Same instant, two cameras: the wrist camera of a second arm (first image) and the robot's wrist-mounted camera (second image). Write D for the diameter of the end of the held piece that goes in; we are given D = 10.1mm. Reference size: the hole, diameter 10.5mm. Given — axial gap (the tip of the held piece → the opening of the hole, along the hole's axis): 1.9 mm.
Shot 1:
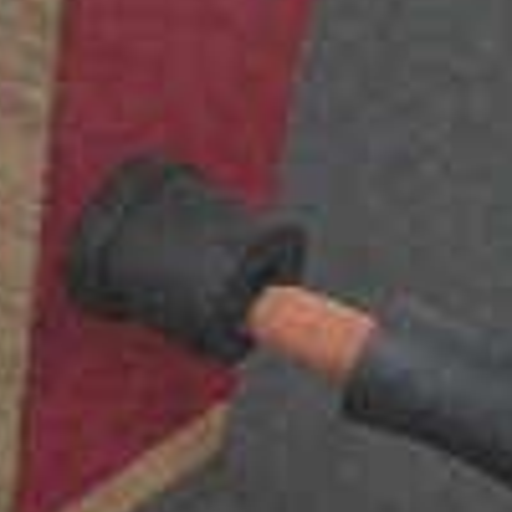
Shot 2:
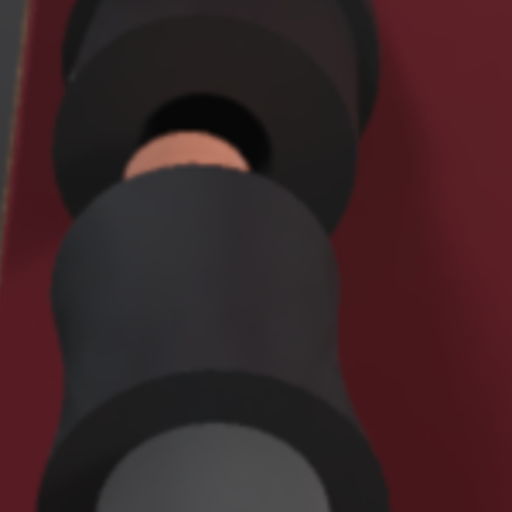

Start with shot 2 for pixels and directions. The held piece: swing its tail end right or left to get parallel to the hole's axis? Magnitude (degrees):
left, 7°
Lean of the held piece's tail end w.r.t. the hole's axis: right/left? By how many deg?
right, 7°
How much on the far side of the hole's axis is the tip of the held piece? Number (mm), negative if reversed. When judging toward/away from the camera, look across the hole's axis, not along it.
1.2
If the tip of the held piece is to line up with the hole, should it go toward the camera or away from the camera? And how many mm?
toward, 1.2 mm
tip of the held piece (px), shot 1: [262, 310]
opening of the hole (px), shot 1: [257, 296]
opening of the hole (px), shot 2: [203, 158]
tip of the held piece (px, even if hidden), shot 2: [186, 179]
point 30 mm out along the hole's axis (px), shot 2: [168, 349]
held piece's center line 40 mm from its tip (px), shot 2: [208, 473]
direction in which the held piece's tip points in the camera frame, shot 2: [0.00, -0.42, 0.91]
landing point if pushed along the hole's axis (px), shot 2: [187, 170]
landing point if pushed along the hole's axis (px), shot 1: [251, 305]
